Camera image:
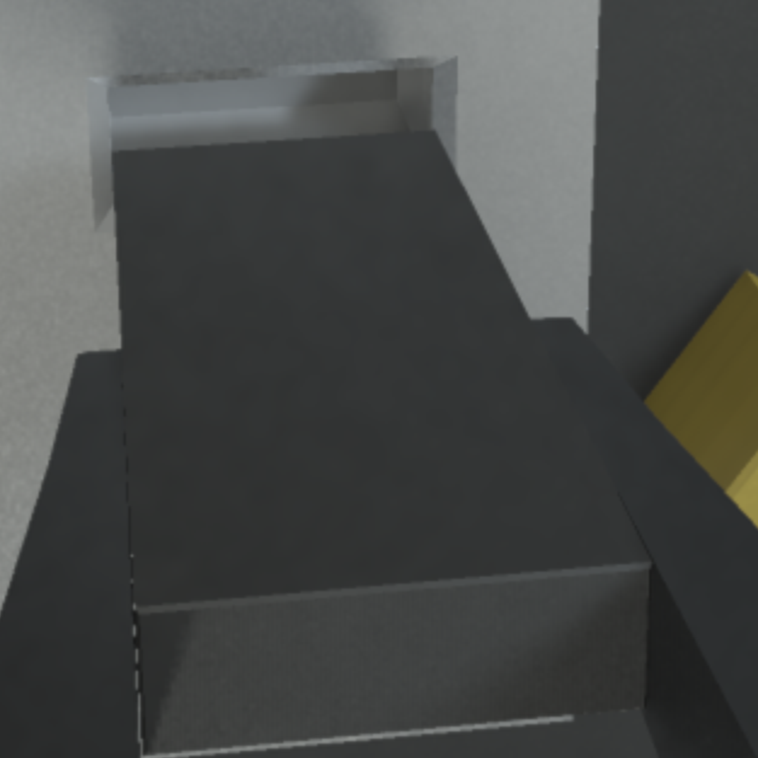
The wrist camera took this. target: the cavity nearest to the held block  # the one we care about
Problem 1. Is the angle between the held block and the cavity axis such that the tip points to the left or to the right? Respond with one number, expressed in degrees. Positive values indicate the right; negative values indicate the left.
-1
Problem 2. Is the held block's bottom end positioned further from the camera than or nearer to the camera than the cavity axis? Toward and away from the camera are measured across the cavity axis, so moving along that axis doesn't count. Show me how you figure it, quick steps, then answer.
Tip at (275, 189), cavity at (275, 144)
Gap along the axis ≈ 9.8 mm
Pushed straight in, it lands at (261, 129)
Its miss has a component of 17.7 px nearer to the camera
Scale that way ≈ 12.0 px/mm
Offset = 17.7 / 12.0 = 1.5 mm
=> nearer
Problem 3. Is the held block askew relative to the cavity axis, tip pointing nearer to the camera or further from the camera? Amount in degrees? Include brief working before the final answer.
If it were straight, the held block would be seen about 28° from end-on
It's seen about 26° from end-on
Its back end leans 28 - 26 = 2° nearer to the camera, so its tip points further from the camera
=> further, 2 degrees
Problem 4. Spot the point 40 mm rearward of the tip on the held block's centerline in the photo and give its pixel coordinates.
(366, 541)
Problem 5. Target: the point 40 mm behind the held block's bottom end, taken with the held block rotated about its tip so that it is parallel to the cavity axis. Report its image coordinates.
(365, 568)
